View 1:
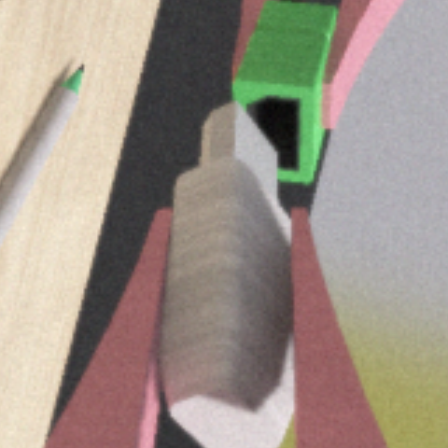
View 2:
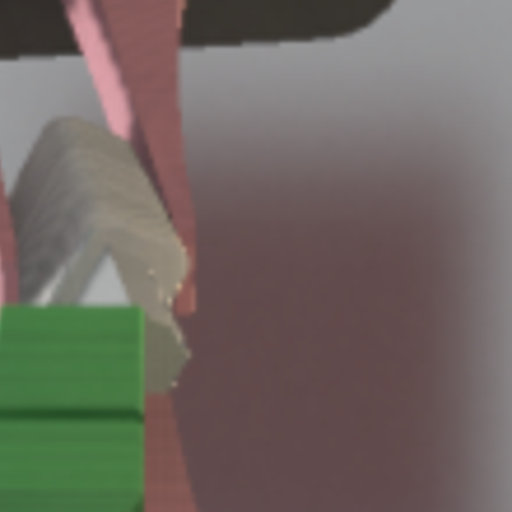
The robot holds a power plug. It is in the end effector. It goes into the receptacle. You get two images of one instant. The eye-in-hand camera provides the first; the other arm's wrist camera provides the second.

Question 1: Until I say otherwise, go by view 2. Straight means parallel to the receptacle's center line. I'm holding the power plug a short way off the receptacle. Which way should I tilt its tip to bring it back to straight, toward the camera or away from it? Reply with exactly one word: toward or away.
away
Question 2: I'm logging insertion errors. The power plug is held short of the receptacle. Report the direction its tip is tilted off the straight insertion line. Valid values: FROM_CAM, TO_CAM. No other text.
TO_CAM
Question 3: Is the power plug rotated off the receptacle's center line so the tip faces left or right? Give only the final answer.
Right
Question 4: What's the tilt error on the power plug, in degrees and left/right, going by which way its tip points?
10° right
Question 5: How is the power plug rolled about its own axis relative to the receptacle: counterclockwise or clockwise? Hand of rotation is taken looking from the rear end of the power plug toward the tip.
Counterclockwise
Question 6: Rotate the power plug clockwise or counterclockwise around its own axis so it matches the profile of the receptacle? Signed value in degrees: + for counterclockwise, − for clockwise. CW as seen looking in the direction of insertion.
-29
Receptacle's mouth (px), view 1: (273, 133)
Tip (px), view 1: (237, 135)
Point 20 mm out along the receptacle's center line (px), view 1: (248, 214)
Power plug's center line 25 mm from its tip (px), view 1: (233, 254)
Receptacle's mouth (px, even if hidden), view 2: (72, 392)
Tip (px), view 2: (133, 383)
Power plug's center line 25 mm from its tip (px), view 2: (91, 270)
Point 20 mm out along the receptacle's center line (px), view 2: (79, 280)
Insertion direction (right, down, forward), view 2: [0.00, 0.44, -0.90]
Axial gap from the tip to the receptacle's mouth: 1.6 mm
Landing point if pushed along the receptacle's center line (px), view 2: (133, 393)
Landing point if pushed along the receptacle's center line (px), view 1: (239, 129)
